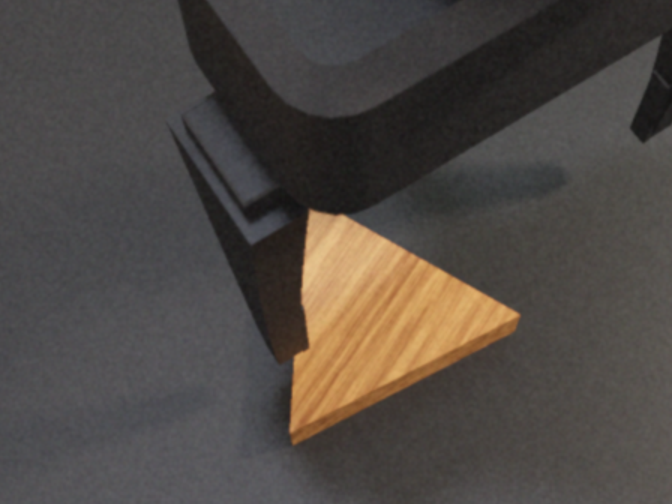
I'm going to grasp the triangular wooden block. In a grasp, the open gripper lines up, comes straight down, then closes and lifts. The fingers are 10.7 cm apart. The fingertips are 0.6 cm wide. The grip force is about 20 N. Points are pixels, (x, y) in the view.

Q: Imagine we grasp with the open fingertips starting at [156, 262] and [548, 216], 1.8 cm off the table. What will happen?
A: The fingers miss it, and close on air.
